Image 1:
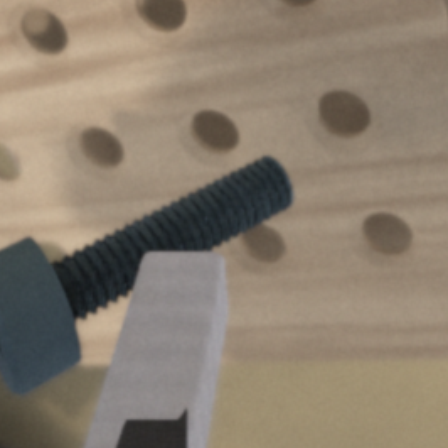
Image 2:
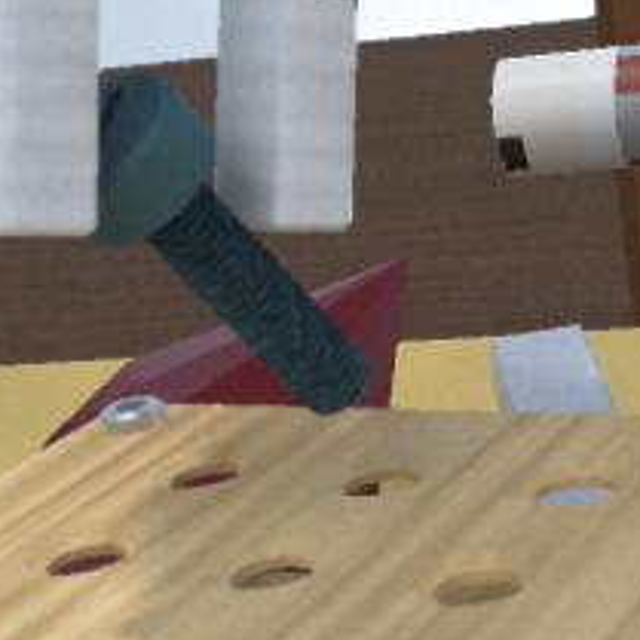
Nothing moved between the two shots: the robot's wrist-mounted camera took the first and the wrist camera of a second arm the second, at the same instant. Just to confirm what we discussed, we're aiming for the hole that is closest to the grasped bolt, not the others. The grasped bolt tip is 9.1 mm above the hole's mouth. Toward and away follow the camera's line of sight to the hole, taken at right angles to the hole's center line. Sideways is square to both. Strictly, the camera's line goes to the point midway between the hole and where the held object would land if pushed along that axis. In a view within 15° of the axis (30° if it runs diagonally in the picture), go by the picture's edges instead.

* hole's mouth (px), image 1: x=341, y=119
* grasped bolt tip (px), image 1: x=277, y=181
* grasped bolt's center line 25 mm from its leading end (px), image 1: x=36, y=307
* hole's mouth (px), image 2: x=380, y=474
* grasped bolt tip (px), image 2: x=340, y=385
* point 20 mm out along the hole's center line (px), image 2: x=338, y=229
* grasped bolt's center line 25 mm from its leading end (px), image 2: x=135, y=169
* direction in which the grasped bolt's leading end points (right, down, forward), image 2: [0.51, 0.59, 0.62]
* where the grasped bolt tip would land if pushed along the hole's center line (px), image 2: x=359, y=497
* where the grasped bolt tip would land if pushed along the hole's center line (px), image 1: x=304, y=130

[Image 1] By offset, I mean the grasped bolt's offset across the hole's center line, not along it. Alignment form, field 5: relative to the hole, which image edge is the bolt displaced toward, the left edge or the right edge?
Left edge

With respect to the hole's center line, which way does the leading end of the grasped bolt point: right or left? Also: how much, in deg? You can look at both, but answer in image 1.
right, 32°

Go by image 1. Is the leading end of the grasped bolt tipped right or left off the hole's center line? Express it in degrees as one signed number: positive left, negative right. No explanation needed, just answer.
-32

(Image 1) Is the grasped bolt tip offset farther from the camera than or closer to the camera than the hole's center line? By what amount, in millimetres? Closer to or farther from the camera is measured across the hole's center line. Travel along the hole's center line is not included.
farther, 3.7 mm

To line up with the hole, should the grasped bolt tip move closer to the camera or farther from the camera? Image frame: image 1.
closer

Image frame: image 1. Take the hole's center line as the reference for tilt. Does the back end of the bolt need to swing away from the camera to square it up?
No

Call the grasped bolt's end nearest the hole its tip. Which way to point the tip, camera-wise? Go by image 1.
Away from the camera.
